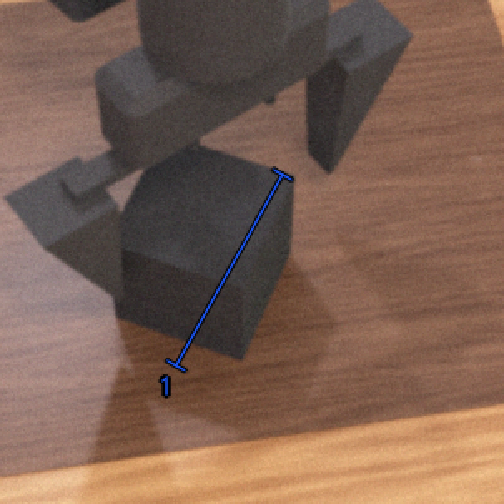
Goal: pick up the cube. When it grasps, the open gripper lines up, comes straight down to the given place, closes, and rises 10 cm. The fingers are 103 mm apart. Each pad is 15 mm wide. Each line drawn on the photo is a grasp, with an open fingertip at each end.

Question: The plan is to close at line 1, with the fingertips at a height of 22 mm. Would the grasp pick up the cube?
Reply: Yes.
